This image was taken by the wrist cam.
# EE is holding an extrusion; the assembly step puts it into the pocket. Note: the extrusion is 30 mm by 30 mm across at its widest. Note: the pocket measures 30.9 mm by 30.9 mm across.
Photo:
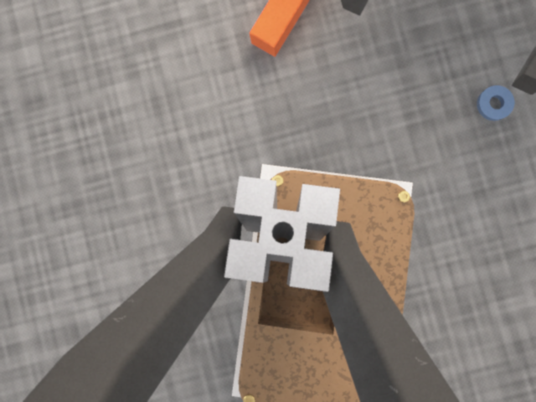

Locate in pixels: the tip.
(282, 245)
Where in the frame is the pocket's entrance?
(300, 291)
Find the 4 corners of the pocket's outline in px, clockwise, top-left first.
(267, 248), (342, 258), (333, 335), (257, 324)
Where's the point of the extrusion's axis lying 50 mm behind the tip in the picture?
(282, 234)
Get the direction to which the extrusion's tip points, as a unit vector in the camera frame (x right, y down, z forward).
[0.02, 0.16, 0.99]
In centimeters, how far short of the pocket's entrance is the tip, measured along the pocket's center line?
Can't tell exactly when looking along the axis: roughly 0.00 to 1.40 cm. A side view would settle it.
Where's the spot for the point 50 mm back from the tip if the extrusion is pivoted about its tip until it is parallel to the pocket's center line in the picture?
(278, 252)
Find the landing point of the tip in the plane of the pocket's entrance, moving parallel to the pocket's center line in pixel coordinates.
(282, 245)
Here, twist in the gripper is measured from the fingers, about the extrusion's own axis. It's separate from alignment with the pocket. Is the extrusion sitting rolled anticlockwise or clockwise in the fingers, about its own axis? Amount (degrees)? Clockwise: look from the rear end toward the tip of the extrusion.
0°
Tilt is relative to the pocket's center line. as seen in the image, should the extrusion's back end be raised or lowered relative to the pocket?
it should be lowered.
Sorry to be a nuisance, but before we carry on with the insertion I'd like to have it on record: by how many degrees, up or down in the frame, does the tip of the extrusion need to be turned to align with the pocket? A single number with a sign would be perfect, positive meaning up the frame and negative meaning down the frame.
+6°
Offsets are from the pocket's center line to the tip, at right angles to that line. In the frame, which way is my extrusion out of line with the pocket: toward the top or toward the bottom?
top
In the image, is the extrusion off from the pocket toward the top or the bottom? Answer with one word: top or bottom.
top
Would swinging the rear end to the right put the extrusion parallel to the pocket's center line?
no
